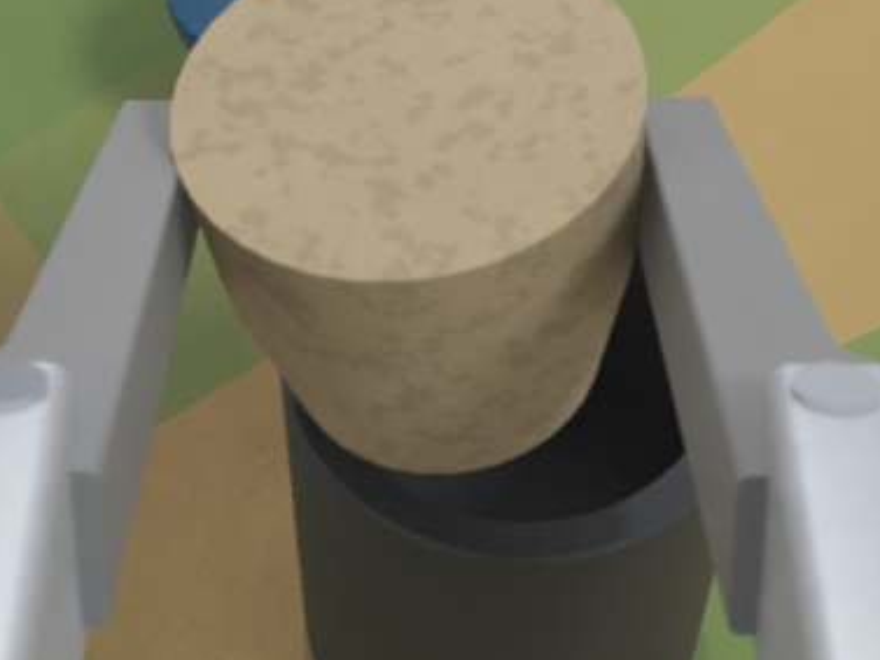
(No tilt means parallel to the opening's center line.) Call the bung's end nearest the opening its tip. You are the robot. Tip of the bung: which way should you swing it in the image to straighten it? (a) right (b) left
b

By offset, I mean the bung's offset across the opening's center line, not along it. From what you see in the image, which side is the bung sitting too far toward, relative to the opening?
The left

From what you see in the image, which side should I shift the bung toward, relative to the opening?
The right

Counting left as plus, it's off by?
5.7 mm

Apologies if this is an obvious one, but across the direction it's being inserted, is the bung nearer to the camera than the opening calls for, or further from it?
nearer

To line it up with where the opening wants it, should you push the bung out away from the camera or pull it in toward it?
Push out

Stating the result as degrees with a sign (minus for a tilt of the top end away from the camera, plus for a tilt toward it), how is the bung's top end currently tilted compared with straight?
-4°
